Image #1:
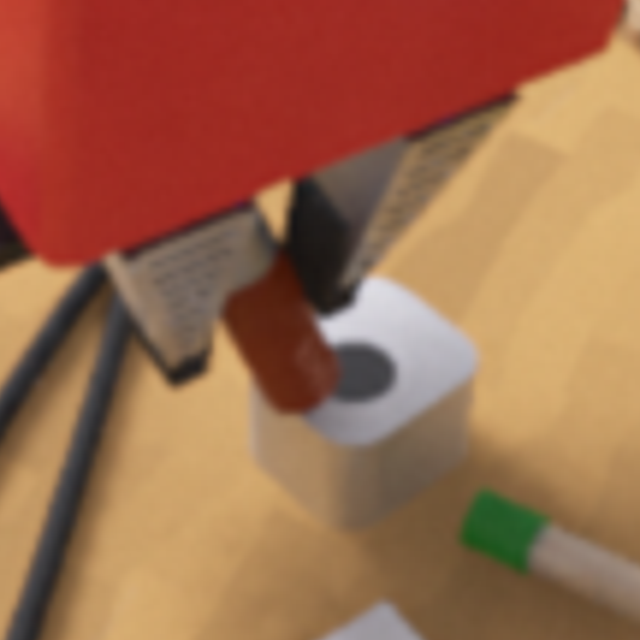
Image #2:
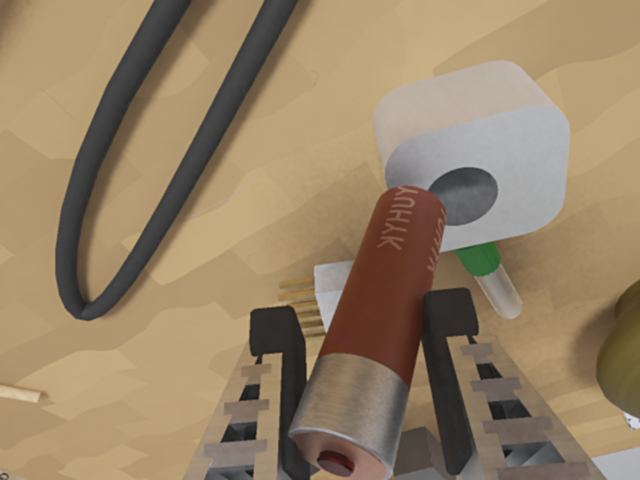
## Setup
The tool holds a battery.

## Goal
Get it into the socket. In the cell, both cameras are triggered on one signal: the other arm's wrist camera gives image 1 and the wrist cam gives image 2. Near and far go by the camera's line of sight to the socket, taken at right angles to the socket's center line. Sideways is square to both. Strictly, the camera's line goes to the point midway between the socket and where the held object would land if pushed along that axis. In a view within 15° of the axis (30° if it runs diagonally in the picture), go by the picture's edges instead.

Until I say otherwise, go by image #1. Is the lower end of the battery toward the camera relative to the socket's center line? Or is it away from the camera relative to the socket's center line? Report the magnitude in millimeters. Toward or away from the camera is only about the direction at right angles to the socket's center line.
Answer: 5.8 mm toward
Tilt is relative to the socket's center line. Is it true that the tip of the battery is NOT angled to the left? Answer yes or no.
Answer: yes
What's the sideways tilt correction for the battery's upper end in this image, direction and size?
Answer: Right, 15.9°
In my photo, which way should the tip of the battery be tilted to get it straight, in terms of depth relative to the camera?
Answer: Toward the camera
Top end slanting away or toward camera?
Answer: toward
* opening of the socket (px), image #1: [354, 371]
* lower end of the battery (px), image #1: [300, 379]
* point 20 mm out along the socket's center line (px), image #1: [358, 287]
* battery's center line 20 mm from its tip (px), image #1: [267, 316]
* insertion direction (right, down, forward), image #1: [-0.04, 0.84, 0.54]
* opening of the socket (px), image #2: [460, 198]
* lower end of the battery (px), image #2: [410, 213]
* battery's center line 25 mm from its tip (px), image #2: [381, 309]
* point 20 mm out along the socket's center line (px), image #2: [489, 265]
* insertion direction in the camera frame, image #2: [-0.02, -0.66, 0.75]
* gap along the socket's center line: 3.8 mm
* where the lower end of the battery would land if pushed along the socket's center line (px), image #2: [407, 202]
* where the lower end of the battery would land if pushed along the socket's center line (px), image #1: [300, 394]
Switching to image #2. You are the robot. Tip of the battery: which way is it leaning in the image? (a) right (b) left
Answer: a
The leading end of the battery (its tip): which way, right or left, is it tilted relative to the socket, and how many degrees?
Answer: Right, 19.8°
